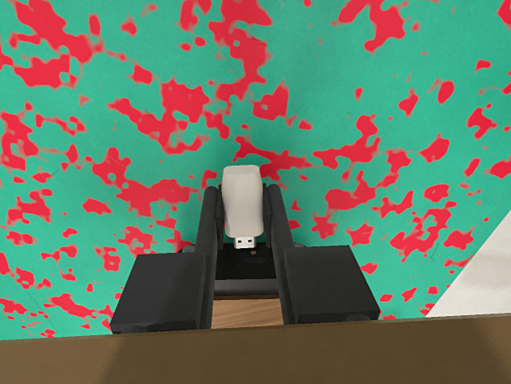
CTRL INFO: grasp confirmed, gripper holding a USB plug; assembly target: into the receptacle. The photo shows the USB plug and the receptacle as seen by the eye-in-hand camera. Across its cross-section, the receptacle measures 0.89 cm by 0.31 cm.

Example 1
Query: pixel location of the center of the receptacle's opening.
(253, 260)

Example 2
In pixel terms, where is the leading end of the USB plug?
(245, 246)

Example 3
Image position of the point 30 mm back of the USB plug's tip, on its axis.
(241, 173)

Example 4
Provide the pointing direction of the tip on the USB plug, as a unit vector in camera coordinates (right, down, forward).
[0.02, 0.87, 0.50]

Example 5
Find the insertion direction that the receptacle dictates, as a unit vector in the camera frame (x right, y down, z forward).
[0.01, 0.87, 0.49]

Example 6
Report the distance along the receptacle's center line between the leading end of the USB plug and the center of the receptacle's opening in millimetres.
7.5 mm

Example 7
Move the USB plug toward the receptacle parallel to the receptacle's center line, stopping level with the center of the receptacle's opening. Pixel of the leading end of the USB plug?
(245, 261)

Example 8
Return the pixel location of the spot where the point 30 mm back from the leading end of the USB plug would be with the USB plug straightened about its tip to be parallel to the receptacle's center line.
(242, 172)
